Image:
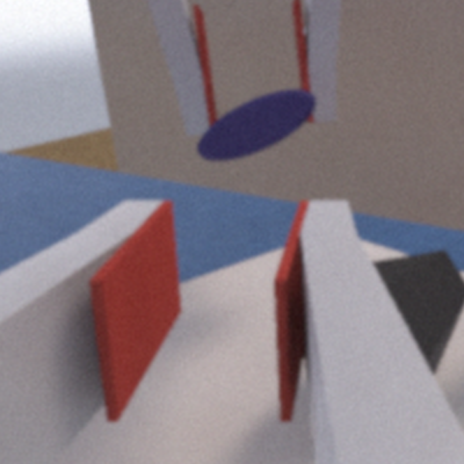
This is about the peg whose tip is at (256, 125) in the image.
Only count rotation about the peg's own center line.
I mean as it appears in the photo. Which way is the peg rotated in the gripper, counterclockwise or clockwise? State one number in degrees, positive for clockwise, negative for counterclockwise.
-20

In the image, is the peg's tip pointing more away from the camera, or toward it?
Toward

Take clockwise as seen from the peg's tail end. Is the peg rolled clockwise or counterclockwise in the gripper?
Clockwise

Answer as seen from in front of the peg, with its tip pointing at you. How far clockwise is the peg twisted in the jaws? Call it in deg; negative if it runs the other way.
-20
